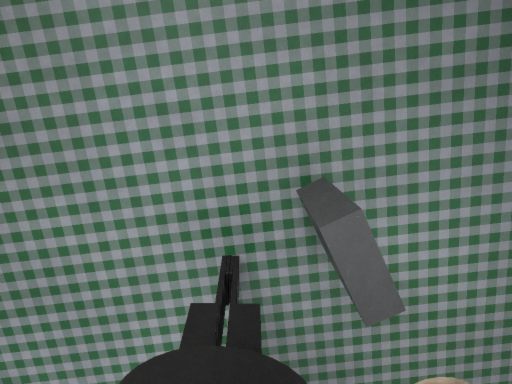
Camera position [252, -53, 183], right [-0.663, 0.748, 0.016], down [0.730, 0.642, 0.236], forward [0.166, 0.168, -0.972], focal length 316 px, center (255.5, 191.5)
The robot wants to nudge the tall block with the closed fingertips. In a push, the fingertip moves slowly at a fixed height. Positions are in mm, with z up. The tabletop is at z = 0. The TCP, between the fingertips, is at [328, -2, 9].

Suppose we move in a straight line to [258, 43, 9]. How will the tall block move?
It slides, and turns counterclockwise by about 65° (seen from above).
